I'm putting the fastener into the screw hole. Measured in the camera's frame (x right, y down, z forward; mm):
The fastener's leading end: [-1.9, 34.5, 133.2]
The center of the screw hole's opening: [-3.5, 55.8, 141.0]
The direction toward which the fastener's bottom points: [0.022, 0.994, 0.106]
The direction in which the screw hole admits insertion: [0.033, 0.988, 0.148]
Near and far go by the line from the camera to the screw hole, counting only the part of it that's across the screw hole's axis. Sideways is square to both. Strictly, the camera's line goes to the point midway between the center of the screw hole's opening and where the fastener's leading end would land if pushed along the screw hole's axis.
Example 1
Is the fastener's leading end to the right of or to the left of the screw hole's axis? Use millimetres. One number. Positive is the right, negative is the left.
2
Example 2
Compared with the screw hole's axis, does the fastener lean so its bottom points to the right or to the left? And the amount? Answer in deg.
1° left
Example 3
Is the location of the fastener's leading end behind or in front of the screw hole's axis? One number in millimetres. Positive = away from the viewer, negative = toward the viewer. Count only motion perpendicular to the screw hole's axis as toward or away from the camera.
-5
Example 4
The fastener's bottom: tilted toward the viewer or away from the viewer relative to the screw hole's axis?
Toward
